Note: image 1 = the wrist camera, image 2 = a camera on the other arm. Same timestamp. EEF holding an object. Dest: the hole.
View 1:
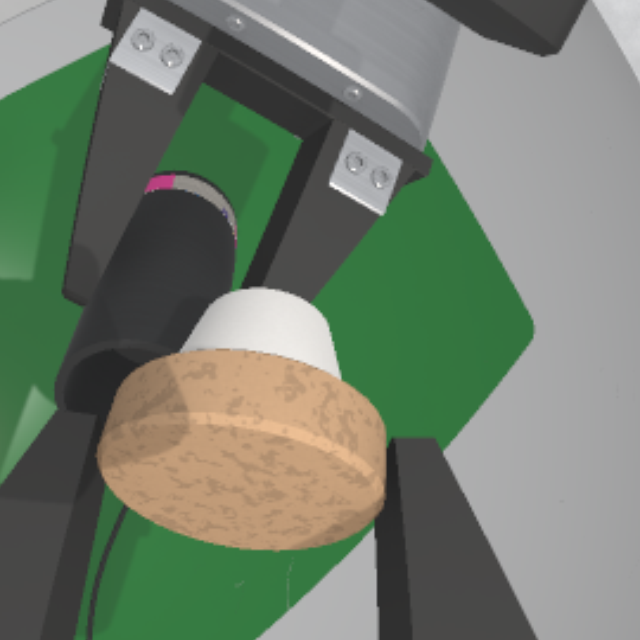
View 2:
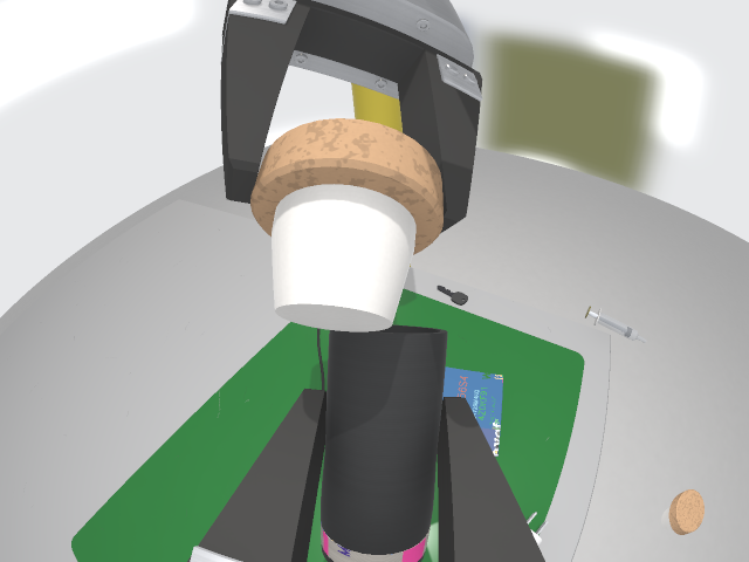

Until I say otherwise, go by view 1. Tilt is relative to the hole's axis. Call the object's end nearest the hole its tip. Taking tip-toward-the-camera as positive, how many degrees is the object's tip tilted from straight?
13.7 degrees
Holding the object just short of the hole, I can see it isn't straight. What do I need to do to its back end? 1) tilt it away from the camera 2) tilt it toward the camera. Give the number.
2
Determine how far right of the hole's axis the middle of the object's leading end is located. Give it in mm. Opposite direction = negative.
+22.3
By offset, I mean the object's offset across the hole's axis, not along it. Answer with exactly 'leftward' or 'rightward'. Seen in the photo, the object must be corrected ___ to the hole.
leftward
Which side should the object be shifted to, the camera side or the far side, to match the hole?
The far side, 23.9 mm.
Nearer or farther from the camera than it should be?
nearer
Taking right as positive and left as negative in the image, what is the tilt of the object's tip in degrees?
6.7°
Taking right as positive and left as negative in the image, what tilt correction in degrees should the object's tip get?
-6.7°
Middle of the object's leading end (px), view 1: x=265, y=334
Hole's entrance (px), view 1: x=136, y=406
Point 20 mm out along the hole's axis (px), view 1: x=120, y=481
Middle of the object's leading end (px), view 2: x=333, y=320
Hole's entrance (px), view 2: x=388, y=328
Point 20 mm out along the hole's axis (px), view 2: x=392, y=259
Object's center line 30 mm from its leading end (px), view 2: x=349, y=190
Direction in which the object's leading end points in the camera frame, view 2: [-0.08, 0.94, -0.34]
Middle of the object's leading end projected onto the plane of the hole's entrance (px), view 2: x=332, y=336
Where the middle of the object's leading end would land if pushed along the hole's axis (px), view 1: x=265, y=323
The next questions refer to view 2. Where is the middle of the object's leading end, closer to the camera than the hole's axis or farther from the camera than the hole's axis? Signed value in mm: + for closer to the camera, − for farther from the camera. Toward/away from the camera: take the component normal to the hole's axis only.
+30.1
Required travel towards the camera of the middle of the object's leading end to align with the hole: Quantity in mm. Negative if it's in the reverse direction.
-30.1
